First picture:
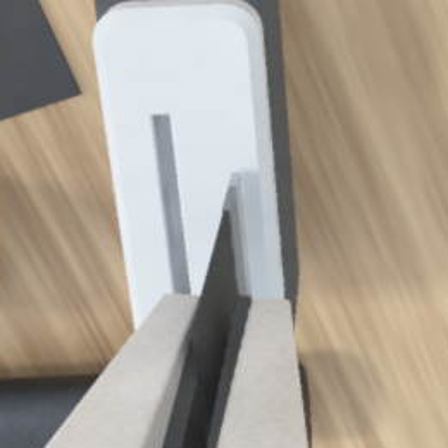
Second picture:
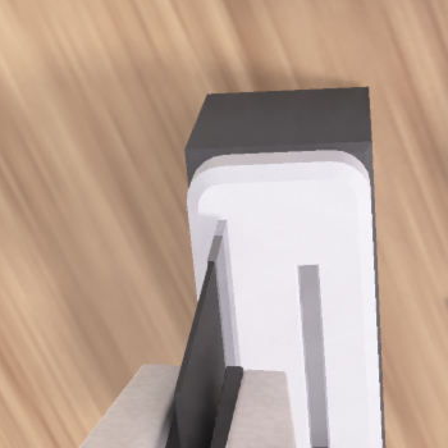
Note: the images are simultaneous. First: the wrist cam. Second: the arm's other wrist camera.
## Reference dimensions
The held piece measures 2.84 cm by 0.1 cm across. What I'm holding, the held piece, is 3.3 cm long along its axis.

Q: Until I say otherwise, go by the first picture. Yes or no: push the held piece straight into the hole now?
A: No. Move the held piece 11.6 mm left and 4.2 mm to the near side. Then push it straight in.

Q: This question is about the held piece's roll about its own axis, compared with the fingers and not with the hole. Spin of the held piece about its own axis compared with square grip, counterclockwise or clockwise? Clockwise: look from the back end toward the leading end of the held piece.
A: counterclockwise
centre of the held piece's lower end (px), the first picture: [244, 261]
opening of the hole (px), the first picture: [172, 212]
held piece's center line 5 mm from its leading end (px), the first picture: [240, 282]
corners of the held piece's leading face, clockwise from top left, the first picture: [232, 173], [239, 172], [256, 343], [249, 343]
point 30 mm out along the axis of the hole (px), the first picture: [119, 357]
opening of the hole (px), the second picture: [313, 370]
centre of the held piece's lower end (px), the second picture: [232, 323]
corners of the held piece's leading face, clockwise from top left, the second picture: [218, 221], [226, 221], [246, 419], [238, 419]
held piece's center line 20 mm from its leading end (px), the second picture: [212, 429]
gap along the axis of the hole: 0.8 mm
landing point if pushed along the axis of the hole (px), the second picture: [233, 320]
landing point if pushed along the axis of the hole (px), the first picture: [245, 258]
